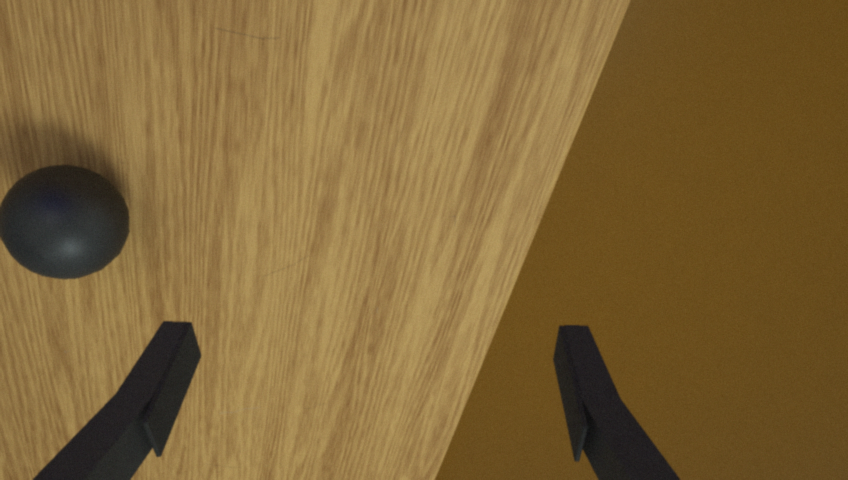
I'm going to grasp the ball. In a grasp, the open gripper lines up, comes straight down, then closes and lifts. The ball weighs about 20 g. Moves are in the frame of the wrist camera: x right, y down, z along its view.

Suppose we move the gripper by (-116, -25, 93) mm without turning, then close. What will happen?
It's held firmly, and lifts cleanly.
